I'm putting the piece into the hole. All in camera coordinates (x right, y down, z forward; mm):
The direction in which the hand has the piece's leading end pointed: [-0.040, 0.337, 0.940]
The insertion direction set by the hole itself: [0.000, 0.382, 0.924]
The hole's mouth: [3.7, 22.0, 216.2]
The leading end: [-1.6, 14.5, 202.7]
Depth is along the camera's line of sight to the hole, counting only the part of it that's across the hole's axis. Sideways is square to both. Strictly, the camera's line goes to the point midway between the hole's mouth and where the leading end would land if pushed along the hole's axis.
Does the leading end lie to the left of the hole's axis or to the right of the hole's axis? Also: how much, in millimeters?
left, 5 mm
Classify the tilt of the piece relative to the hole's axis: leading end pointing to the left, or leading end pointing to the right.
left
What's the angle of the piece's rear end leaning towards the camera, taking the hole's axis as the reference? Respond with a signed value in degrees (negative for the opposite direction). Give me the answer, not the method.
3
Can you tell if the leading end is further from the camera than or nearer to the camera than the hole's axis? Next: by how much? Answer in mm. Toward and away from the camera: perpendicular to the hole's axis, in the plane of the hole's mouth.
further, 2 mm
